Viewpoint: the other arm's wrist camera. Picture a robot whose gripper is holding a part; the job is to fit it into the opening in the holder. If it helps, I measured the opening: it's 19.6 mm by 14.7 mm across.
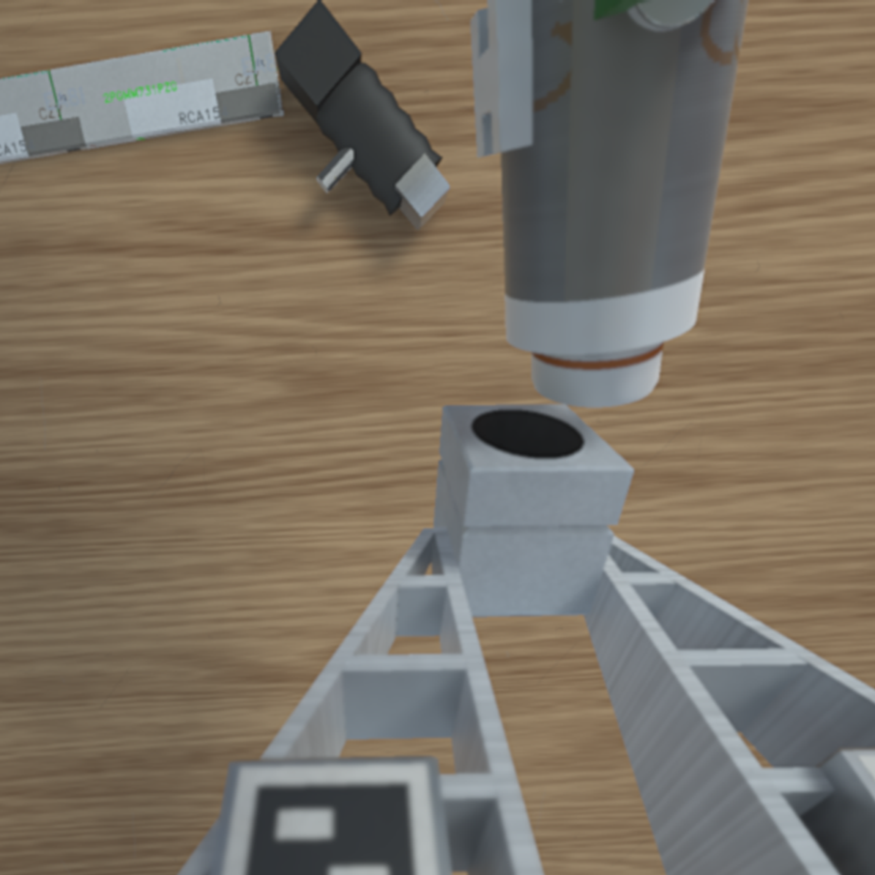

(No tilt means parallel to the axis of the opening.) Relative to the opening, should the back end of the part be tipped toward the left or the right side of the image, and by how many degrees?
Toward the right side, 9 degrees

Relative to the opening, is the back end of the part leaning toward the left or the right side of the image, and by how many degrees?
Toward the left side, 9 degrees

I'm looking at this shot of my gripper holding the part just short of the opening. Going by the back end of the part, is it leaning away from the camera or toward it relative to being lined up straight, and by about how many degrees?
Toward the camera, 5°

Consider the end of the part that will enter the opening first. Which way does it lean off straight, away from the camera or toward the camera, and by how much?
Away from the camera, 5°

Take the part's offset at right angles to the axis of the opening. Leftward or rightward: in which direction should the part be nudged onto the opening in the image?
Leftward

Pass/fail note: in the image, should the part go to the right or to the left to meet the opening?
To the left
